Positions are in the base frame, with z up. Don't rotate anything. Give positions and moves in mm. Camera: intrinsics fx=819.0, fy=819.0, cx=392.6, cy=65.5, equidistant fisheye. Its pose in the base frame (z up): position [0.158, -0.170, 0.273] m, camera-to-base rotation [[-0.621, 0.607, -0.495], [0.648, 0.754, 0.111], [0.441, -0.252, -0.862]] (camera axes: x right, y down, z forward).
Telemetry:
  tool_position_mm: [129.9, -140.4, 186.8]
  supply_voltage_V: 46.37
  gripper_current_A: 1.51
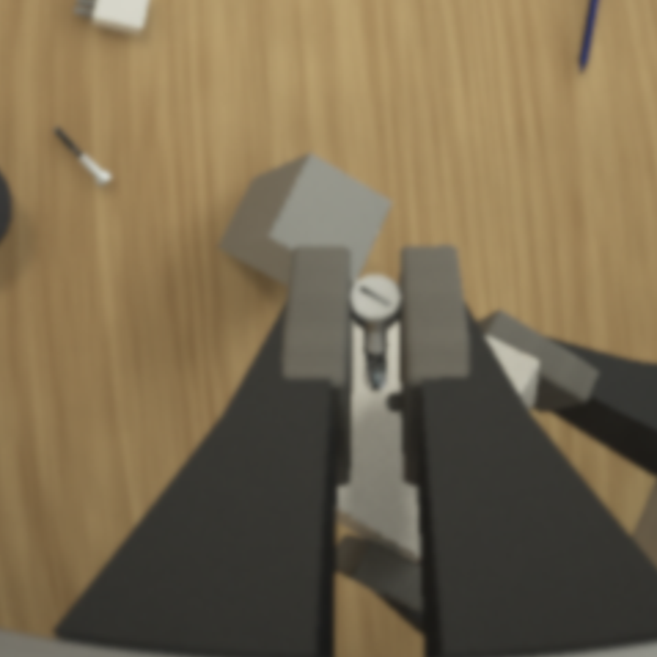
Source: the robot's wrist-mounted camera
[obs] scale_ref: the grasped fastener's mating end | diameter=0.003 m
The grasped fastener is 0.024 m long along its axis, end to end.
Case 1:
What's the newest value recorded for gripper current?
1.51 A
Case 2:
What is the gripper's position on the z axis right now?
186.8 mm
